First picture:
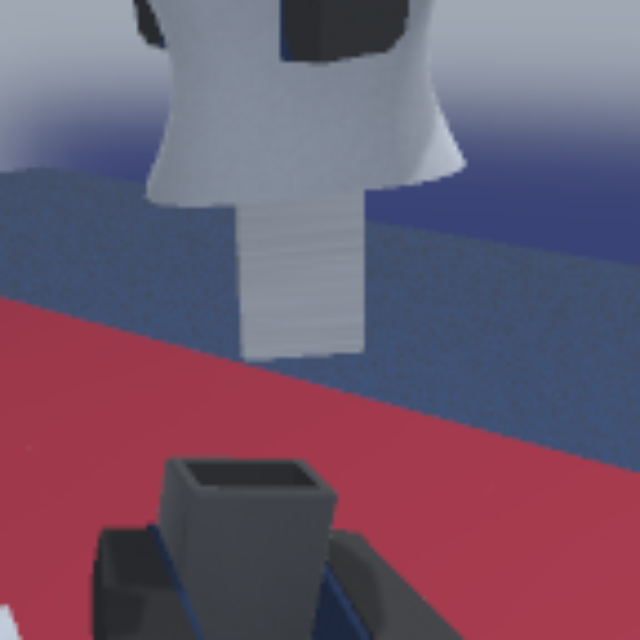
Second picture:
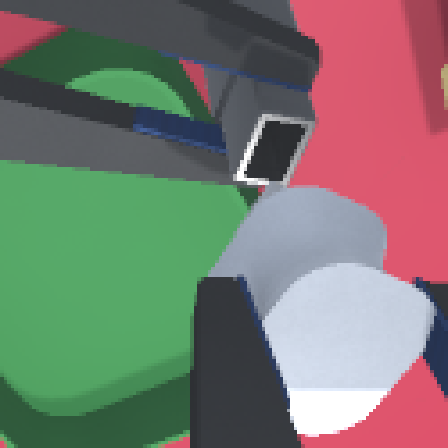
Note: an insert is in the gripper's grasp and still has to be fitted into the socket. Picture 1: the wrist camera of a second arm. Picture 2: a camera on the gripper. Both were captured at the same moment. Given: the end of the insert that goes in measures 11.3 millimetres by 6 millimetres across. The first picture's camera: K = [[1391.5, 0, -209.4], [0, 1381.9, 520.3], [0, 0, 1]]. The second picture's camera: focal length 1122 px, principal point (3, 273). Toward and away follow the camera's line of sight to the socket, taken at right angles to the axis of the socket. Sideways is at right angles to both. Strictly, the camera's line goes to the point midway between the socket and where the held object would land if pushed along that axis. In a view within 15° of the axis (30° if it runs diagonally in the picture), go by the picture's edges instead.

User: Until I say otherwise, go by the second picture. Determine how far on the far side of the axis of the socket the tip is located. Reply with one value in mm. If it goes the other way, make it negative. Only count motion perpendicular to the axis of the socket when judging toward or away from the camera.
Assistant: 0.3
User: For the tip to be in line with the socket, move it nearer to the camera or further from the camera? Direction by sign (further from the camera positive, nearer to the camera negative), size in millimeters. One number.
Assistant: -0.3
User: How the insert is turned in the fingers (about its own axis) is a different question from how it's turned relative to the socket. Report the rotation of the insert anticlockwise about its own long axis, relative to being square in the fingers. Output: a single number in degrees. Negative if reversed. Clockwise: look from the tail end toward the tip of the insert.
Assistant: -24
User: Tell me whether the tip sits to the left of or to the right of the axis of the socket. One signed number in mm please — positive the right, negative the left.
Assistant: -3.4
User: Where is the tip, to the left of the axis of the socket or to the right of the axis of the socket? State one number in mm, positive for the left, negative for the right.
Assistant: 3.4
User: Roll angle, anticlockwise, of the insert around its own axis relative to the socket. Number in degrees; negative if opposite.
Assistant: -15
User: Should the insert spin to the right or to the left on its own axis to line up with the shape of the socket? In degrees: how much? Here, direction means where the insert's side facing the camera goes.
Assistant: 15° left
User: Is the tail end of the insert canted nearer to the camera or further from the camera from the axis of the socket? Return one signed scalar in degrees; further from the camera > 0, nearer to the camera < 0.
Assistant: -8
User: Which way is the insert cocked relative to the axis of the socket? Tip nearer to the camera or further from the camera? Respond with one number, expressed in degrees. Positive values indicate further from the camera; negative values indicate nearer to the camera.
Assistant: 8
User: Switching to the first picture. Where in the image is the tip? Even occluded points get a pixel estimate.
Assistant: (301, 347)
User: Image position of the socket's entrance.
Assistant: (250, 474)
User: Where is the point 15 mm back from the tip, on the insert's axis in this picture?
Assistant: (297, 198)
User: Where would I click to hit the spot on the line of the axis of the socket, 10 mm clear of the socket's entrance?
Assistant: (265, 384)
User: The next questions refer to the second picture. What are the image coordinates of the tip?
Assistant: (267, 212)
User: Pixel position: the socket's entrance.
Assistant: (274, 151)
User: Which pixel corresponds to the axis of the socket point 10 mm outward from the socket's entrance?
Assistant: (283, 188)
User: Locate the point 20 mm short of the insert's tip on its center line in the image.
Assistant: (297, 279)
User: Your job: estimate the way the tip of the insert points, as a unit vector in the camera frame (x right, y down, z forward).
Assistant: [-0.03, -0.55, 0.83]
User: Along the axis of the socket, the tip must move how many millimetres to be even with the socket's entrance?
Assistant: 14.9 mm
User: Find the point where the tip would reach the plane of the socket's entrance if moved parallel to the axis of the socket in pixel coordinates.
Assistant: (255, 158)
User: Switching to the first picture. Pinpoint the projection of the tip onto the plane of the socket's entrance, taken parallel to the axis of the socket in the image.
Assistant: (277, 484)
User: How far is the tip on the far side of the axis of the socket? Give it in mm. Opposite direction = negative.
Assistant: -1.9
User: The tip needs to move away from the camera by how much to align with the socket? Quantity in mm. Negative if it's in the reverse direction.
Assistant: 1.9
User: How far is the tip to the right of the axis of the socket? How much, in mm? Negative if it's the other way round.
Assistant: 2.8
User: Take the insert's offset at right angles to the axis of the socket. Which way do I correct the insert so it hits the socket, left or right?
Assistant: left
